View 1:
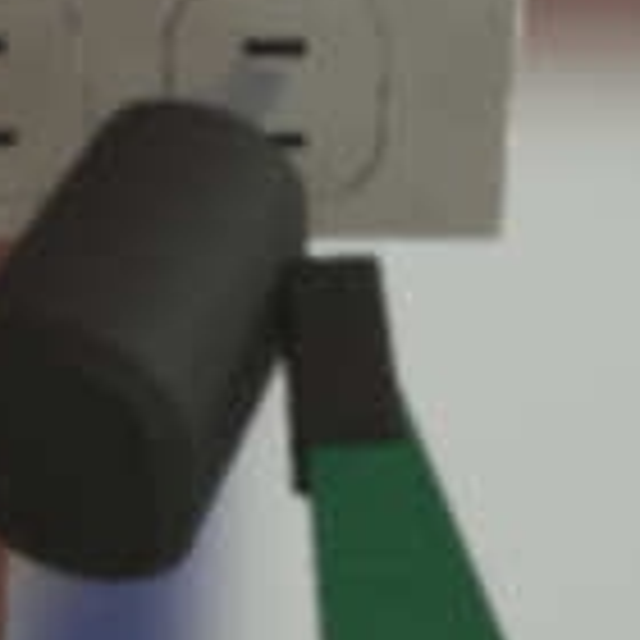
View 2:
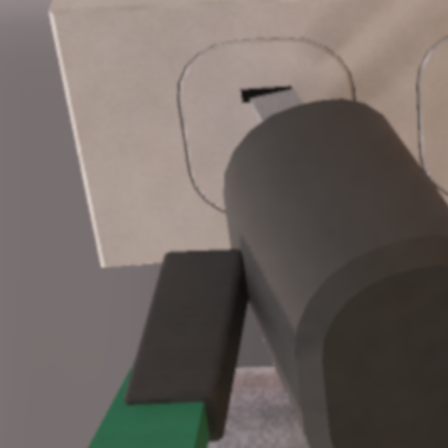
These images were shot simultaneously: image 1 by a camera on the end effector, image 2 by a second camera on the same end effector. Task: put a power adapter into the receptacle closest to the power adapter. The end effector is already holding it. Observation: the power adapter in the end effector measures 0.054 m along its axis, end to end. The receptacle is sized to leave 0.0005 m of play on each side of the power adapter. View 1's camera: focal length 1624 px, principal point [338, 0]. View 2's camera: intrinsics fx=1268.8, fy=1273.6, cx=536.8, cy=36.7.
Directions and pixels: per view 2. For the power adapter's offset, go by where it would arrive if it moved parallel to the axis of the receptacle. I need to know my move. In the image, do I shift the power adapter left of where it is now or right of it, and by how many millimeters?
Left of it, 1 mm

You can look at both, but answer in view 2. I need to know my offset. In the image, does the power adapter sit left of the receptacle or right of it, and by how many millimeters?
Right of it, 1 mm

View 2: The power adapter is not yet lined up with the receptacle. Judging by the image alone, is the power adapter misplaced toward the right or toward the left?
Toward the right

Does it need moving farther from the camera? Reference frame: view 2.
Yes.

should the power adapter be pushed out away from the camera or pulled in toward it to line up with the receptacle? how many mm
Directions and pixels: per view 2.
pushed out away from the camera, 1 mm

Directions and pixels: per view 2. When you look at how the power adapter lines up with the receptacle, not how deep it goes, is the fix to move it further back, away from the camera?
Yes

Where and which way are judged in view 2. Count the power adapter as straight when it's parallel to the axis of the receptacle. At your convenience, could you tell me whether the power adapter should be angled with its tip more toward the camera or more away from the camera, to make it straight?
Toward

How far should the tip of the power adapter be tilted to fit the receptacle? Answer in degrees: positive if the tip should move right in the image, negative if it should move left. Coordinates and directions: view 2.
+17°

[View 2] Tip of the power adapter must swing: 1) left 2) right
2
